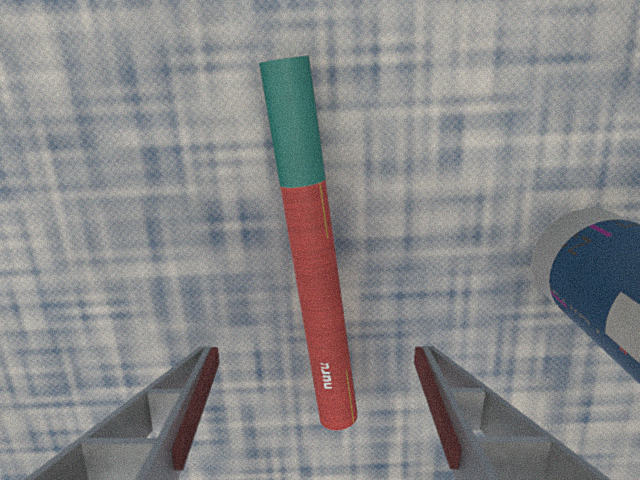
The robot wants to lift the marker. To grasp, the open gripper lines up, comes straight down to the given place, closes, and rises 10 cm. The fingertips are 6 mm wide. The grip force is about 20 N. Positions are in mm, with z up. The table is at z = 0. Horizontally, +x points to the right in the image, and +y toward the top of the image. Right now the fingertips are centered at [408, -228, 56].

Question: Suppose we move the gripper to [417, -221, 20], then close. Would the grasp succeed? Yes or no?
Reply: No

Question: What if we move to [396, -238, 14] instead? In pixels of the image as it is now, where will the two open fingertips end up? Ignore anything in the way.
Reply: [212, 314] and [359, 313]

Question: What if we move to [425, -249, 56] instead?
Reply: [283, 416] and [468, 415]

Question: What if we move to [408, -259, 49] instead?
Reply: [230, 429] and [403, 428]

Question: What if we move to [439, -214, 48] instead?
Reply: [330, 295] and [520, 295]

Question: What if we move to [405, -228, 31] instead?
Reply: [225, 312] and [390, 312]

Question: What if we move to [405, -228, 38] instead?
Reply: [221, 323] and [393, 322]

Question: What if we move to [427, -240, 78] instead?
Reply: [284, 450] and [508, 449]
